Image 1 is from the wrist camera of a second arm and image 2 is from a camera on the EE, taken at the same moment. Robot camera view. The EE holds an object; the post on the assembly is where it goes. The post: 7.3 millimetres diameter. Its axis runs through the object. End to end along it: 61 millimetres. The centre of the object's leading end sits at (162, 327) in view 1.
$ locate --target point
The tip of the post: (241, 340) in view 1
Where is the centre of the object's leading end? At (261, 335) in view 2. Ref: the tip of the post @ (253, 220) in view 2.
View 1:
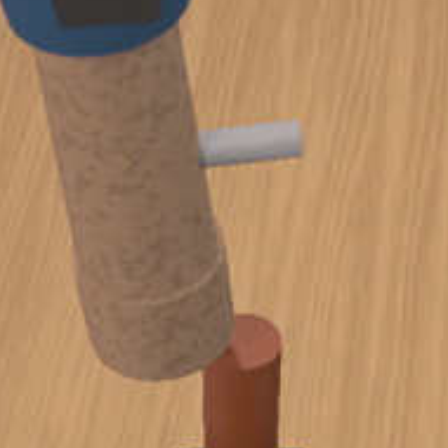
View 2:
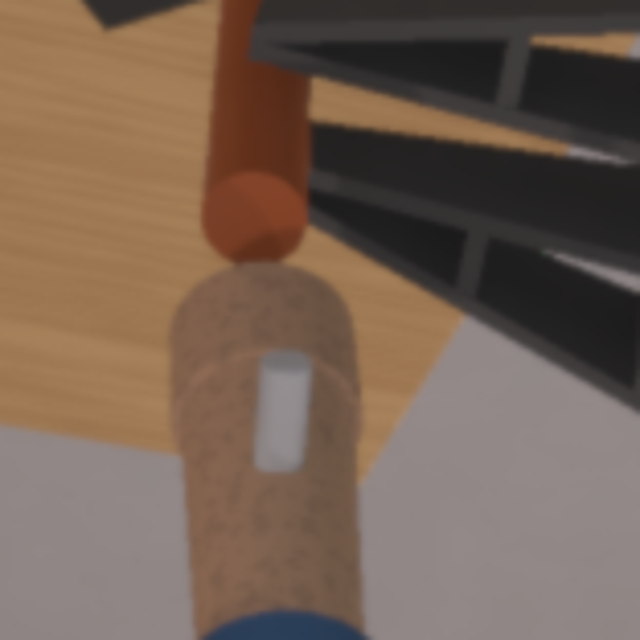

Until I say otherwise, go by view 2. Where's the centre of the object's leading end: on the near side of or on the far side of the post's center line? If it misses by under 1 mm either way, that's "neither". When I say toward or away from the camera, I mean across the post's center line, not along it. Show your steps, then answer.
View 2: leading end at (261, 335), post at (253, 220)
View 1: leading end at (162, 327), post at (241, 340)
Let g be the gap along the axis, d the offset away from view 2's camera, and s the offset to the right in view 2
s ≈ 1.0 mm
In view 2 it looks 7.7 mm out along the axis: 0.5 g + 0.87 d - 0.01 s = 7.7
In view 1 it looks 1.1 mm out along the axis: 0.72 g - 0.06 d - 0.69 s = 1.1
Solving: g = 3.1 mm, d = 7.1 mm
=> far side
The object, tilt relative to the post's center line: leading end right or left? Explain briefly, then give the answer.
Leading end at (261, 335)
20 mm back along its center line: (273, 531)
If it were straight, that would be at (252, 507)
The difference has a component of 22.1 px right
At about 15.73 px/mm, that's 22.1 / 15.73 = 1.4 mm
Its back end leans asin(1.4 / 20) = 4° that way, so its leading end points left
=> left
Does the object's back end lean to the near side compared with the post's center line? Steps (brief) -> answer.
If it were straight, the object would be seen about 32° from end-on
It's seen about 38° from end-on
Its back end leans 38 - 32 = 6° to the far side, so its leading end points to the near side
=> no
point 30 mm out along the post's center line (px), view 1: (244, 47)
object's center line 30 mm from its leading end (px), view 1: (107, 42)
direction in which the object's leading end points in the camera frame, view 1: [0.08, 0.59, 0.80]
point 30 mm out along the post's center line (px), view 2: (238, 479)
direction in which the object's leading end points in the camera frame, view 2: [-0.05, -0.75, 0.66]
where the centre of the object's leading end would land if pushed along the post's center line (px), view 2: (263, 311)
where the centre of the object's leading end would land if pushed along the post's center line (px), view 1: (163, 352)
